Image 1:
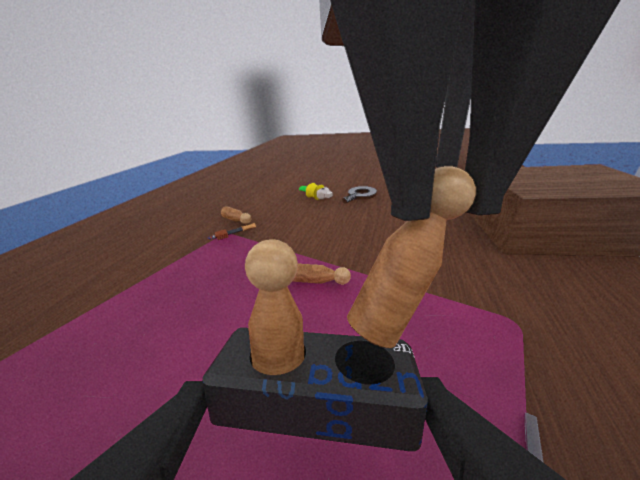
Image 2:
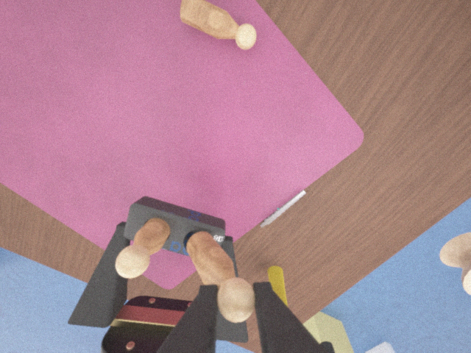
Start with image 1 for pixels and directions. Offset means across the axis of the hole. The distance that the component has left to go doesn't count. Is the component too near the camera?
No
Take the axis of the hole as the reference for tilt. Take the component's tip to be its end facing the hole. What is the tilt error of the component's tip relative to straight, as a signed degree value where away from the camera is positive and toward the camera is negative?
-12°
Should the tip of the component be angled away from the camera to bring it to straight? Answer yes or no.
yes
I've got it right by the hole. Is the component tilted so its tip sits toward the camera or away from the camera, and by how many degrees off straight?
Tip toward the camera, 12°
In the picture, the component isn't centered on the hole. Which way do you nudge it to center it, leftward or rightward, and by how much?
Leftward, 1.5 mm
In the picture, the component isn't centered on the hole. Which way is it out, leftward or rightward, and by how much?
Rightward, 1.5 mm
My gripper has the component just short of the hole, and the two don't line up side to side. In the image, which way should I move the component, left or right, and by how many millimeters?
Left, 1.5 mm
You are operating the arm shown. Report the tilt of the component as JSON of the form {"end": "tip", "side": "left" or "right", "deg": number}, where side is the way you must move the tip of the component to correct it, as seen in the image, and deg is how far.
{"end": "tip", "side": "right", "deg": 23}
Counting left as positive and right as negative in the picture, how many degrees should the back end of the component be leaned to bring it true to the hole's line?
23°
